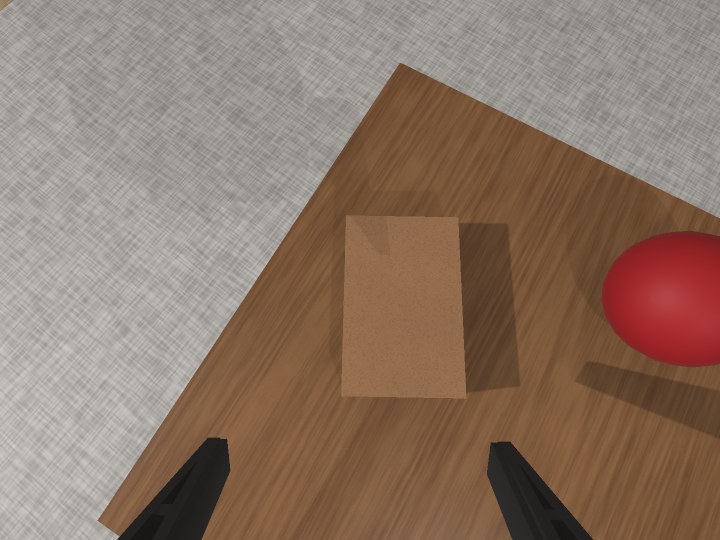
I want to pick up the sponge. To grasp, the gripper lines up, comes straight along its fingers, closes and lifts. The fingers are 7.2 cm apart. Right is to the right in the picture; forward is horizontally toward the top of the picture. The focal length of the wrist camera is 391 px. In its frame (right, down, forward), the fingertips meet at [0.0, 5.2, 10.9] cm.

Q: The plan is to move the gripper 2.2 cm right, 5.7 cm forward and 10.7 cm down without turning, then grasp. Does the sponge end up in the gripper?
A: Yes

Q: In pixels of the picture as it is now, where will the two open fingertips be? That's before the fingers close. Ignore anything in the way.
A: [334, 306] and [459, 308]
